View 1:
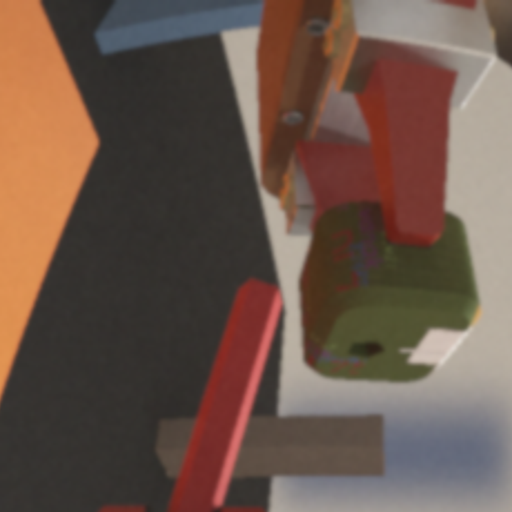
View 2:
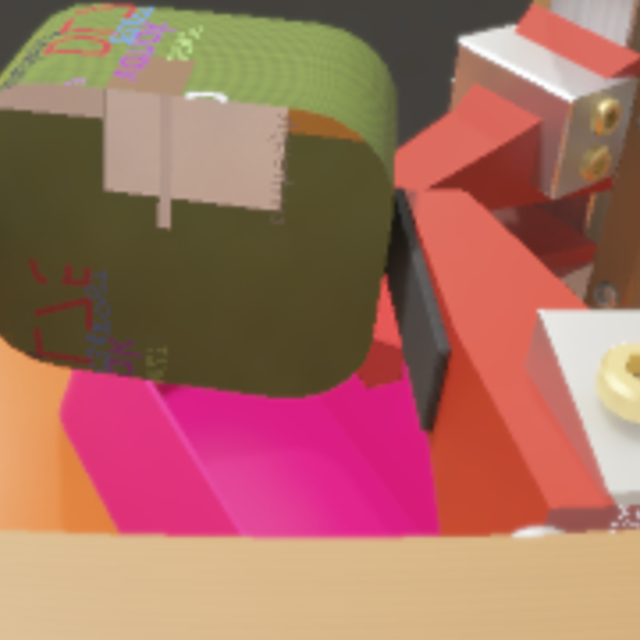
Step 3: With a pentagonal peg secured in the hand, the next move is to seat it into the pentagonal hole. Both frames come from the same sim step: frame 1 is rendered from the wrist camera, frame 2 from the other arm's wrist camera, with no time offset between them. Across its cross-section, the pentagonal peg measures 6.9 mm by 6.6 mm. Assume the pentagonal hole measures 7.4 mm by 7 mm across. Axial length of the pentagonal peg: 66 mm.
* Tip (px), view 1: (262, 290)
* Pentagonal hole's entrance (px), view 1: (366, 349)
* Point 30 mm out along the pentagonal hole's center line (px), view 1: (377, 506)
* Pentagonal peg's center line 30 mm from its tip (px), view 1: (206, 469)
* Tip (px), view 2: (378, 363)
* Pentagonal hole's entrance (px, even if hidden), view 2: (197, 175)
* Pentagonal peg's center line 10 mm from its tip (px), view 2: (377, 331)
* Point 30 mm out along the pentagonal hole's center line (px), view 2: (239, 59)
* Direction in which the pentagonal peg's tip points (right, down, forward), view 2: [-0.16, 0.27, -0.95]
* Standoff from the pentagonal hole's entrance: 1.1 mm
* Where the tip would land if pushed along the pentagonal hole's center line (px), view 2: (378, 369)
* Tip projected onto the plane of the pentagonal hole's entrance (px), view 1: (262, 284)

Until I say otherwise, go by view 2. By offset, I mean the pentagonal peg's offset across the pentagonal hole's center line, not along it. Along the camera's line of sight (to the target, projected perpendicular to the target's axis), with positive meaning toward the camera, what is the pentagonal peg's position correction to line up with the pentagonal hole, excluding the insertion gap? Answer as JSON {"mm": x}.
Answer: {"mm": 20.3}

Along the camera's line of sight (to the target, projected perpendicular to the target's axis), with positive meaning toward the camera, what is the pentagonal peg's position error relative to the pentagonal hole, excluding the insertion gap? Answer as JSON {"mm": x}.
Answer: {"mm": -20.3}

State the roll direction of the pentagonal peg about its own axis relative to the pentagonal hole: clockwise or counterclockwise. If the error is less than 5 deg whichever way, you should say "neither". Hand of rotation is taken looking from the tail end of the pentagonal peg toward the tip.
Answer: Clockwise

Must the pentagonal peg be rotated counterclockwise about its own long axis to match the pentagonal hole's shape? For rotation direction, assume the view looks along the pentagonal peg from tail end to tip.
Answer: Yes

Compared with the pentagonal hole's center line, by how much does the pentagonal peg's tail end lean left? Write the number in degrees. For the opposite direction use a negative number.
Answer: 0.3

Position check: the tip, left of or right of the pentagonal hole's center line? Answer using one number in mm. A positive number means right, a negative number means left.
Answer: 22.7

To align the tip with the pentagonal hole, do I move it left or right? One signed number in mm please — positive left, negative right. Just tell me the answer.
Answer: 22.7

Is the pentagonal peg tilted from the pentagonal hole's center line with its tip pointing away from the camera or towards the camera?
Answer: Towards

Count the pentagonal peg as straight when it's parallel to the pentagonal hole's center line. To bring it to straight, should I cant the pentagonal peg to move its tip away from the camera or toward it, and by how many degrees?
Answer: Tip away from the camera, 16.6°
